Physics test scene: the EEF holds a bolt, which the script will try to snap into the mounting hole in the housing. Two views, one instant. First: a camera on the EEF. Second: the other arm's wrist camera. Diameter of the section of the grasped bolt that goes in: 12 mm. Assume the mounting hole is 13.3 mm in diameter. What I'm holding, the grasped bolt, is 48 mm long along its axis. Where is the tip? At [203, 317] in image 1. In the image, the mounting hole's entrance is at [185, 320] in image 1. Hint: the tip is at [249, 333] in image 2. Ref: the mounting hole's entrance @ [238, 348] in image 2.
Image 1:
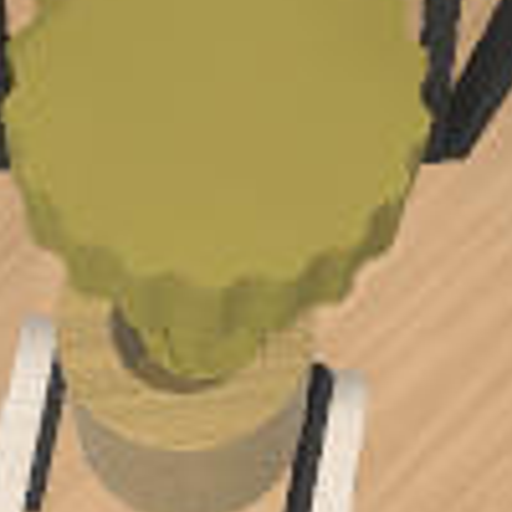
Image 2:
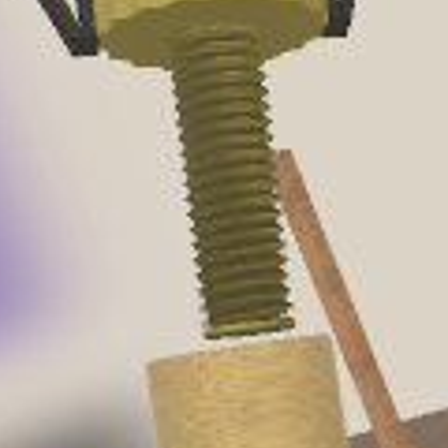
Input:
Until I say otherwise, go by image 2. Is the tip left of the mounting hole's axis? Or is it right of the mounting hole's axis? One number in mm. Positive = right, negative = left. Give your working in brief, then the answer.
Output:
Tip at [249, 333], mounting hole at [238, 348]
Gap along the axis ≈ 1.7 mm
Pushed straight in, it lands at [251, 346]
Its miss has a component of 13.2 px right
Scale that way ≈ 8.18 px/mm
Offset = 13.2 / 8.18 = 1.6 mm
So: +1.6

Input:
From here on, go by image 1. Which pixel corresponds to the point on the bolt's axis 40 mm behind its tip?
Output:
[216, 134]

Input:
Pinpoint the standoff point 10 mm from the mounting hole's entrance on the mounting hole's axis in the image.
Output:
[183, 283]

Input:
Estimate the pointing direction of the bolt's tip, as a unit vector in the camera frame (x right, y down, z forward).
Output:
[-0.10, 0.46, 0.88]

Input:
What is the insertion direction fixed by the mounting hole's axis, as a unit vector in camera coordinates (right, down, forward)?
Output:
[-0.06, 0.45, 0.89]

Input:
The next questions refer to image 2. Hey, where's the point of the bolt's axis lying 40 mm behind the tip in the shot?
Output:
[211, 15]

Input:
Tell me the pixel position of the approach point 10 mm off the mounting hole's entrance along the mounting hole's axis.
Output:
[226, 268]

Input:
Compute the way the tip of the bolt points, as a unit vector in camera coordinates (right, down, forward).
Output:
[0.12, 0.99, -0.05]

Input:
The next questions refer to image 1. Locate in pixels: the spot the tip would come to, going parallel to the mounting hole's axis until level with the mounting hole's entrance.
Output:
[203, 322]
